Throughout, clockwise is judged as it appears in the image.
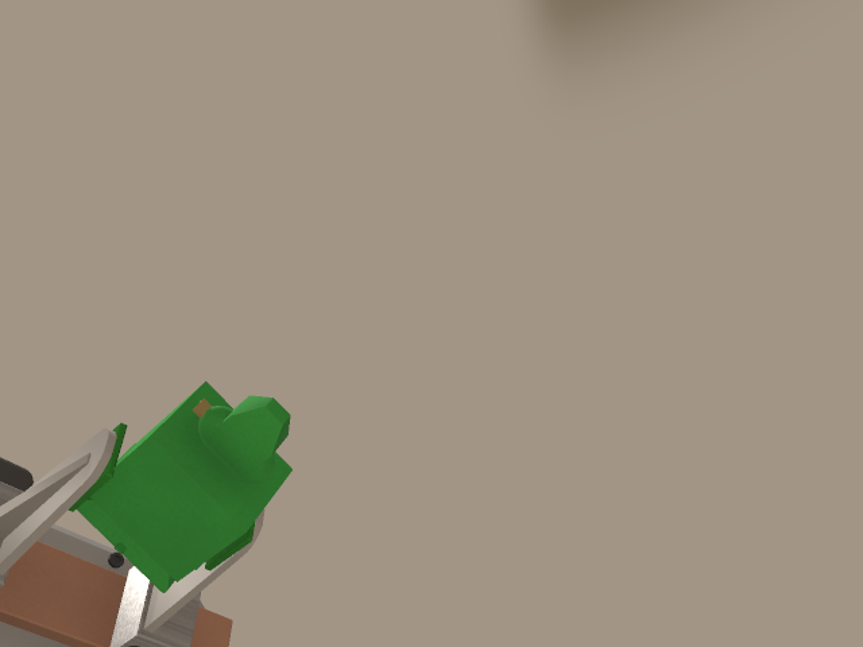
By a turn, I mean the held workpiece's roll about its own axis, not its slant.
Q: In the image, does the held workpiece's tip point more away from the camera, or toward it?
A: Toward

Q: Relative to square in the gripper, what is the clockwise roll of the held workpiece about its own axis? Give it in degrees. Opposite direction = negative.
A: 24

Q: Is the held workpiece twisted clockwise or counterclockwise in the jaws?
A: Clockwise
